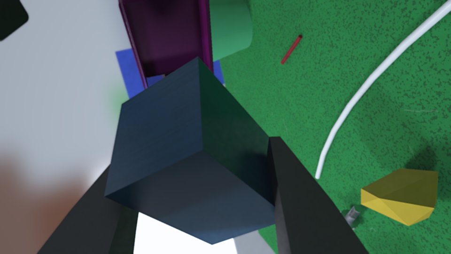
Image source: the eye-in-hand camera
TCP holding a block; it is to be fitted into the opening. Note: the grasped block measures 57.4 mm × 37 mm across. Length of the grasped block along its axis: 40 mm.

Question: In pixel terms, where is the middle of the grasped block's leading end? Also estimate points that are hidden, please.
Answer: [203, 122]
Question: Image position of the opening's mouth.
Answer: [174, 50]
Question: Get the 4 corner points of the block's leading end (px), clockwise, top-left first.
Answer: [121, 103], [197, 56], [270, 138], [207, 167]
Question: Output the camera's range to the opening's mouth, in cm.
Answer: 16.9 cm
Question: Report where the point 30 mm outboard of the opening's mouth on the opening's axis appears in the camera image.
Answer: [186, 87]
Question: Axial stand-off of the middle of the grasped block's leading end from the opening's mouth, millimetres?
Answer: 53.1 mm
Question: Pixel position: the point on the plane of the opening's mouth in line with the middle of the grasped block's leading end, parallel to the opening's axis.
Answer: [178, 51]
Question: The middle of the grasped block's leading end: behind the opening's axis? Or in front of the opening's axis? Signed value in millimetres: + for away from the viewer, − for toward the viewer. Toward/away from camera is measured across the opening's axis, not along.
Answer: +1.3
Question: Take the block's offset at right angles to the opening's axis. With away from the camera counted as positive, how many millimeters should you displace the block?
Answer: -1.3 mm
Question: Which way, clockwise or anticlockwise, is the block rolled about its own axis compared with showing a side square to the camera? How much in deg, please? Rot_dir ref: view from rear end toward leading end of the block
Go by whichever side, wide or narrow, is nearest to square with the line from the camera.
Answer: 34° anticlockwise
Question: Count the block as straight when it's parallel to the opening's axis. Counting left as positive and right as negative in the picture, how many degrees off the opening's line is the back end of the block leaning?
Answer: 11°
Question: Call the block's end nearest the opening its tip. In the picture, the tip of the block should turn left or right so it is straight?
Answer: left
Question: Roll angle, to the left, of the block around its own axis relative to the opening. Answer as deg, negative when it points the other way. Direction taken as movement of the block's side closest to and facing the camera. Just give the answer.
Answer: +31
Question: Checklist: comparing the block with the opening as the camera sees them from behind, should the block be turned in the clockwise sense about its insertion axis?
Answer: Yes
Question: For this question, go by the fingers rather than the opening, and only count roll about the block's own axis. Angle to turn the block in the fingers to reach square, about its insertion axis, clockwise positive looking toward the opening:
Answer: +31°
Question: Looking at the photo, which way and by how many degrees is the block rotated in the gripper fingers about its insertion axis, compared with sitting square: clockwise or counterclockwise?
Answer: counterclockwise, 31°
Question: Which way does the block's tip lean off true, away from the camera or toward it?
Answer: Away
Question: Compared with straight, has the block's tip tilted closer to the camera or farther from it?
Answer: Farther from the camera.
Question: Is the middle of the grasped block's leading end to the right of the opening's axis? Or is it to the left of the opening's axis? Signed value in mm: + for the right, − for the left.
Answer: +2.3
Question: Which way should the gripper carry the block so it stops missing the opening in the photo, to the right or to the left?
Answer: It should carry it to the left.
